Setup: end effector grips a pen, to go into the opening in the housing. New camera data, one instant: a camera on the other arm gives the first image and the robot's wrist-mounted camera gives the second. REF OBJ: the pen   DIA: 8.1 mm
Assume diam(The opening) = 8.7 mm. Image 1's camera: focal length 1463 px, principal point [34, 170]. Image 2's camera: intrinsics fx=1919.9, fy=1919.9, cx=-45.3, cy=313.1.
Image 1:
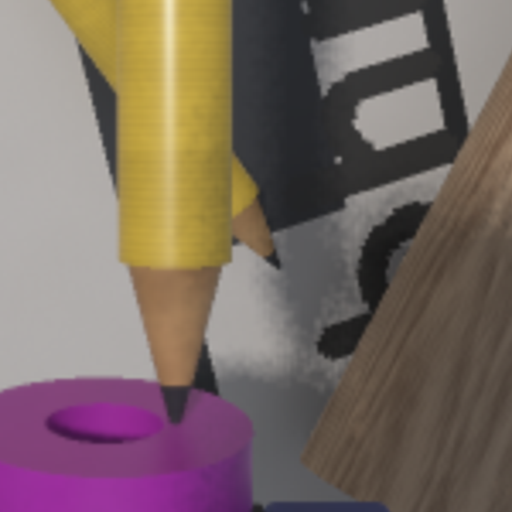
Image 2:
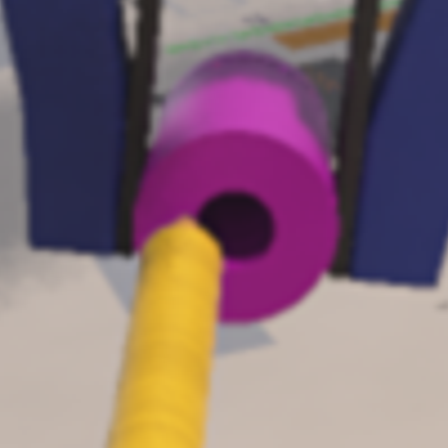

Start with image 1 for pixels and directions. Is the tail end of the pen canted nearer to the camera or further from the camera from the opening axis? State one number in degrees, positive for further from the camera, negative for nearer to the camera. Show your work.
If it were straight, the pen would be seen about 71° from end-on
It's seen about 77° from end-on
Its tail end leans 77 - 71 = 6° further from the camera, so its leading end points nearer to the camera
Answer: 6

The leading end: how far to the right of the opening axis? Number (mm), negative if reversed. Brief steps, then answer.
Leading end at [175, 423], opening at [104, 422]
Gap along the axis ≈ 0.2 mm
Pushed straight in, it lands at [175, 426]
Its miss has a component of 71.3 px to the right
Scale that way ≈ 13.84 px/mm
Offset = 71.3 / 13.84 = 5.2 mm
Answer: 5.2

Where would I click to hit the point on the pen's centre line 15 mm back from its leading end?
[174, 215]

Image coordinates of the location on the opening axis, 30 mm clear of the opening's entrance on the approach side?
[106, 8]

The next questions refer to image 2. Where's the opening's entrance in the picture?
[234, 229]

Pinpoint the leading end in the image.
[186, 218]

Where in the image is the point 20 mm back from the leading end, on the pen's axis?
[175, 297]

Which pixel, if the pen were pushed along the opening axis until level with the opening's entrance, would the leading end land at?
[186, 217]

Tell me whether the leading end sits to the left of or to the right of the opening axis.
Left

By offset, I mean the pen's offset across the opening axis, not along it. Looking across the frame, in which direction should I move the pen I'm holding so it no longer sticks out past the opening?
To the right.

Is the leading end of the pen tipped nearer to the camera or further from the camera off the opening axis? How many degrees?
7° nearer

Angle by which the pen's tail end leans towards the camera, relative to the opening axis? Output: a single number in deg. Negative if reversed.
-7
